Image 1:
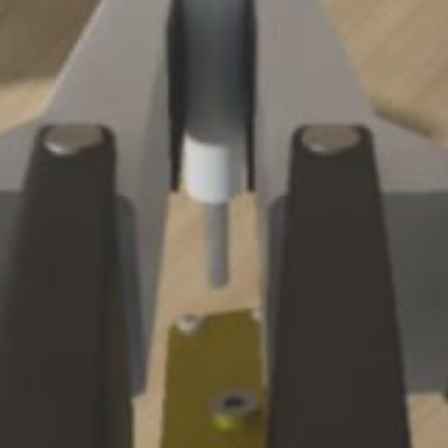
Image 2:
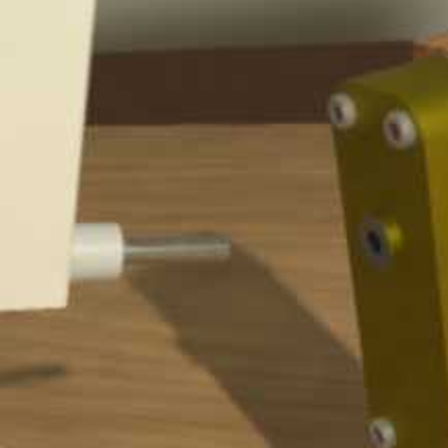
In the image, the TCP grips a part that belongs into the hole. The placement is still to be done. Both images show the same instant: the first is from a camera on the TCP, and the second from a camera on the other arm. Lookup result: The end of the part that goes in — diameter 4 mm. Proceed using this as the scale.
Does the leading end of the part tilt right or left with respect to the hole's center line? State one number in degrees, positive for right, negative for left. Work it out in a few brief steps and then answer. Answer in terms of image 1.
Leading end at (216, 283)
30 mm back along its center line: (214, 115)
If it were straight, that would be at (189, 101)
The difference has a component of 22.5 px right
At about 6.76 px/mm, that's 22.5 / 6.76 = 3.3 mm
Its rear end leans asin(3.3 / 30) = 6° that way, so its leading end points left
Answer: -6

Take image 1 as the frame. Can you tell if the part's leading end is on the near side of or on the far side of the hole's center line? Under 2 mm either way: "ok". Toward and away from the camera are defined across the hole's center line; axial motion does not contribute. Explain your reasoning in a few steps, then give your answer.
Image 1: leading end at (216, 283), hole at (235, 402)
Image 2: leading end at (229, 248), hole at (373, 242)
Let g be the gap along the axis, d the offset away from image 1's camera, and s the offset to the right in image 1
s ≈ -0.1 mm
In image 1 it looks 19.3 mm out along the axis: 0.87 g + 0.49 d = 19.3
In image 2 it looks -7.1 mm across the axis (down is positive): 0.91 d - 0.42 s = -7.1
Solving: g = 26.6 mm, d = -7.8 mm
Answer: near side

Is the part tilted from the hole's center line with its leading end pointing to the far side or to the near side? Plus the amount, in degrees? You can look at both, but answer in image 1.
far side, 15°

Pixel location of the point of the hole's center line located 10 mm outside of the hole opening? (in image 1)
(227, 353)

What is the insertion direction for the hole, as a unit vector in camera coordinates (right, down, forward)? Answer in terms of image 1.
[0.13, 0.98, 0.13]

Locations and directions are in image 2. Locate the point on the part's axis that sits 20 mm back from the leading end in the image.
(102, 251)

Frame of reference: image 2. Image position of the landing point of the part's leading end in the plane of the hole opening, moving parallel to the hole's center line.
(368, 199)

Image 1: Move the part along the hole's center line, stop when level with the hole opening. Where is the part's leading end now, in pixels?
(238, 423)

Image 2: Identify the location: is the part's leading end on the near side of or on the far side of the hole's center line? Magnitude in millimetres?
near side, 3.2 mm
